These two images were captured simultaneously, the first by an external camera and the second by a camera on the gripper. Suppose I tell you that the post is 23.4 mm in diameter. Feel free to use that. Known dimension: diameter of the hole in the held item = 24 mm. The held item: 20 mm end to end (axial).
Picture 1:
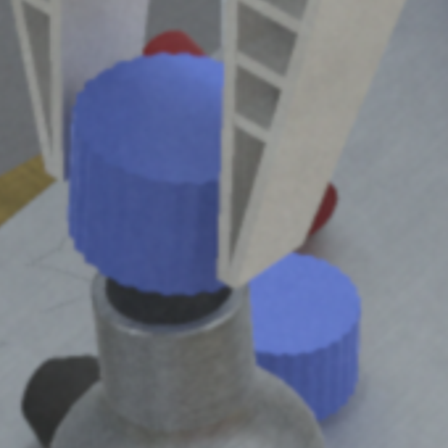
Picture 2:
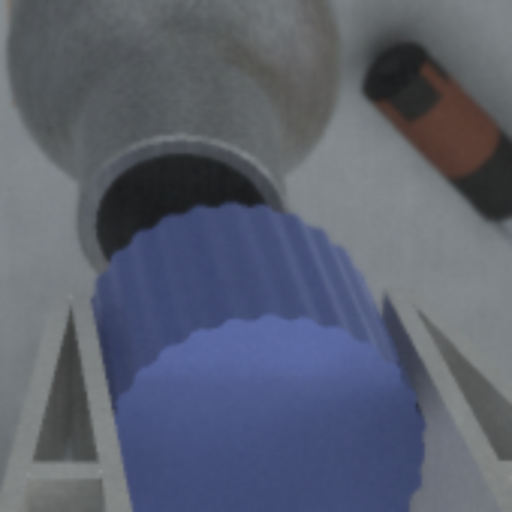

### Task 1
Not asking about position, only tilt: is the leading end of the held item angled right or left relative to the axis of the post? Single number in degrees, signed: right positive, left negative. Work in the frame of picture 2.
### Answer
-7

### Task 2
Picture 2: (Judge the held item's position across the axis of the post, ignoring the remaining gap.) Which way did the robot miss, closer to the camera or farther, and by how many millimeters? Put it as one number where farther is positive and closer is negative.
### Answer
+2.9 mm

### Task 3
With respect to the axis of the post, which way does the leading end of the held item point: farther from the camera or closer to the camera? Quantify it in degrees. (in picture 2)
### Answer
4 degrees farther

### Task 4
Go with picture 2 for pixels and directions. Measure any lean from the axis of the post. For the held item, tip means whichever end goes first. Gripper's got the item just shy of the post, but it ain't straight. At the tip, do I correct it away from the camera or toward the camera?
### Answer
Toward

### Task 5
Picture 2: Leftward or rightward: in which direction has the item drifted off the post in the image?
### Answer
Rightward

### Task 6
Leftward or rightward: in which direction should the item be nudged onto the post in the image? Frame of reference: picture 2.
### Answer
Leftward
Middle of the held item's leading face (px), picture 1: [171, 227]
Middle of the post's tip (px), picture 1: [169, 284]
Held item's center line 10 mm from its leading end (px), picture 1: [176, 172]
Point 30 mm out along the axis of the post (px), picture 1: [153, 118]
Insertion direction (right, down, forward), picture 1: [0.05, 0.72, 0.69]
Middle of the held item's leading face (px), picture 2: [227, 331]
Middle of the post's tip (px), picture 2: [183, 227]
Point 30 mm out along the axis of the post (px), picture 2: [194, 417]
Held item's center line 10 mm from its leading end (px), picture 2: [245, 391]
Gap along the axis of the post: 14.1 mm
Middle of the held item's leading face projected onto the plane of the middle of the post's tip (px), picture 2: [219, 248]
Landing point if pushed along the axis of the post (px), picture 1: [179, 303]

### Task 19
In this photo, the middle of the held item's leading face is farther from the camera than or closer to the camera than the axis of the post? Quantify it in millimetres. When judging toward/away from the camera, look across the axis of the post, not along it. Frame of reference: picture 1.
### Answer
4.7 mm closer

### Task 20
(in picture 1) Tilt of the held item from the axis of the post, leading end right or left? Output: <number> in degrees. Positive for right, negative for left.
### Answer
-8

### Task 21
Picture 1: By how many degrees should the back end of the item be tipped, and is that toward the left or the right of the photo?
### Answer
8°, toward the left.
